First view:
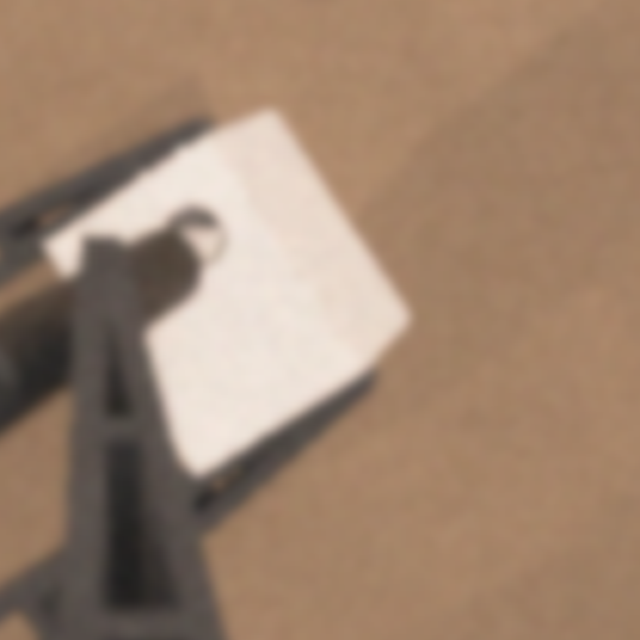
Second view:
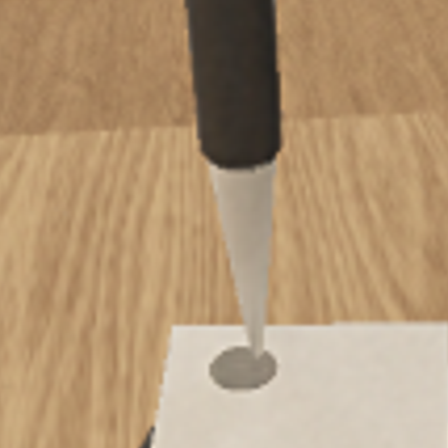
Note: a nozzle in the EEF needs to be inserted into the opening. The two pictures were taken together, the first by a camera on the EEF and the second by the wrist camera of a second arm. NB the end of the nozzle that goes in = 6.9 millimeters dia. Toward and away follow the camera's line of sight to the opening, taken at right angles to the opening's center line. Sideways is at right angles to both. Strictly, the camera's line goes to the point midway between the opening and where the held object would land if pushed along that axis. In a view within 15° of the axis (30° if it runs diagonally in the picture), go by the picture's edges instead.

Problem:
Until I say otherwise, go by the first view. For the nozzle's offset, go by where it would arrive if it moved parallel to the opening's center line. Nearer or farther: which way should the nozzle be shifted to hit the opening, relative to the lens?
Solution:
Farther

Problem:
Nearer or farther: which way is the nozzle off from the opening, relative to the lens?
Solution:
Nearer

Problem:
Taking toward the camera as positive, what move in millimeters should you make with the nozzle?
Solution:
-3 mm
